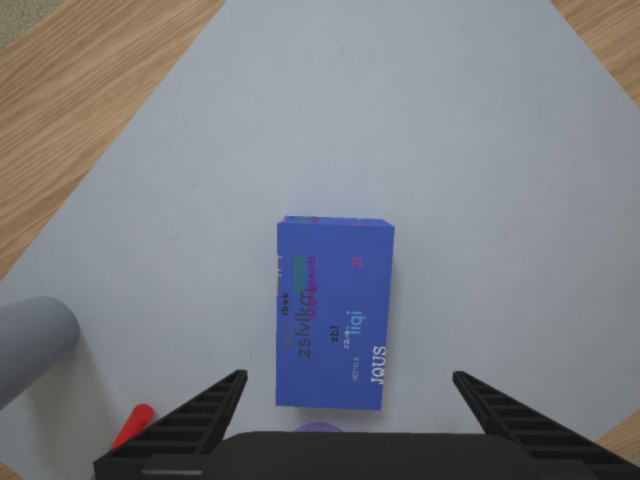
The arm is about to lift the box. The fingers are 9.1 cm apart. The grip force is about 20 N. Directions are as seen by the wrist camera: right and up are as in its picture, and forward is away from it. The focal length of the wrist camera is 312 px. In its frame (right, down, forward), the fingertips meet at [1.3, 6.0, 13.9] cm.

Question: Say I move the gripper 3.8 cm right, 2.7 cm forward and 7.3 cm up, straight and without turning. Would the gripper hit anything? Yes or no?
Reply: No

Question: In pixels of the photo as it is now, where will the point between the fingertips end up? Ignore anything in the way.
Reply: [415, 216]

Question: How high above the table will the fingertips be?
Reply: 6.1 cm

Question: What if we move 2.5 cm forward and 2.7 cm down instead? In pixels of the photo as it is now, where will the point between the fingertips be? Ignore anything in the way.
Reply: [344, 405]

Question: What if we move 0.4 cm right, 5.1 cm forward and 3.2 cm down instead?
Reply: [347, 390]

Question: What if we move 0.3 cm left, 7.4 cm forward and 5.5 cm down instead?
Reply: [334, 409]

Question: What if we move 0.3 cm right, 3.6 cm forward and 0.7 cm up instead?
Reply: [348, 335]

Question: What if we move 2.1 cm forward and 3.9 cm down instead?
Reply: [345, 432]

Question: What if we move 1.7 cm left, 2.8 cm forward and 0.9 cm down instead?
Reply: [312, 369]
